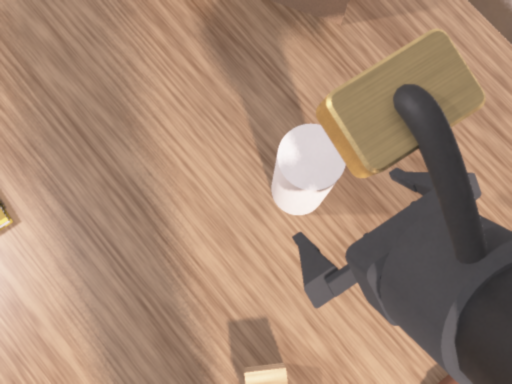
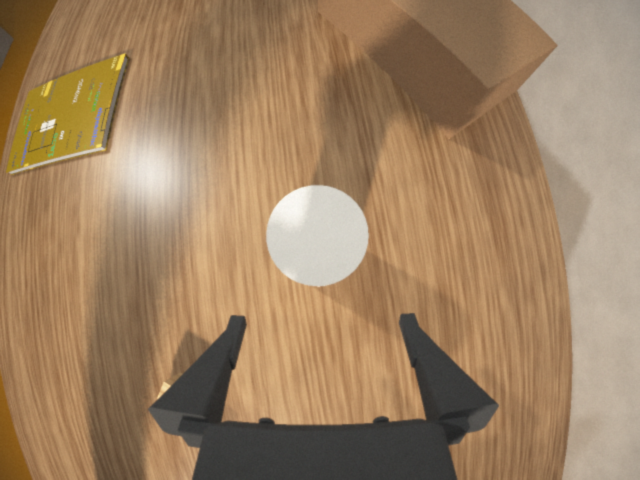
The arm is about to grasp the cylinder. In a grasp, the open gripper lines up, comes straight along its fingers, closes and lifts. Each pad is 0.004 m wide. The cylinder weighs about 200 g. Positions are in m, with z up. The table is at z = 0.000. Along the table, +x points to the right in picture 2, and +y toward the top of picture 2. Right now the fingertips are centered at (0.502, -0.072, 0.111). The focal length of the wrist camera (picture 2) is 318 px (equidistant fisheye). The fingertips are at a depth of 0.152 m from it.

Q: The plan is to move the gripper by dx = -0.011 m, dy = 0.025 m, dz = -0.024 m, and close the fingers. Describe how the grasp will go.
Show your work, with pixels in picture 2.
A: Open fingertips: (237, 272) and (370, 271)
Their height above the table: 0.088 m
Way in: clear.
The fingers overlap it by 0.016 m from their tips.
They only catch its edge, so the first finger pushes it aside.
Answer: A finger catches its edge, and pushes it aside.

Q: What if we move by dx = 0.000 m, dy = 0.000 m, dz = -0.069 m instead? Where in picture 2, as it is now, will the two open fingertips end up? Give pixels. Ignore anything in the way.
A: (269, 310) and (376, 309)

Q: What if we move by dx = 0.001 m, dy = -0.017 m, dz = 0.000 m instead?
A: (249, 353) and (401, 351)
